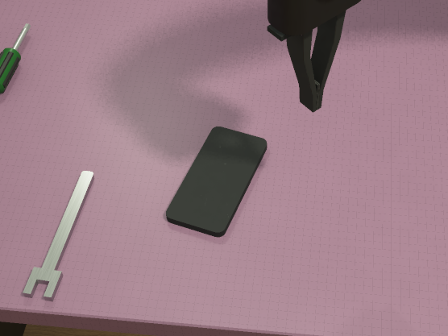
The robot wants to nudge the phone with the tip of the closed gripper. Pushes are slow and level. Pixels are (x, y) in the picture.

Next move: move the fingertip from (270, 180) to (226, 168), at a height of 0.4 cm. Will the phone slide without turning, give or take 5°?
No.
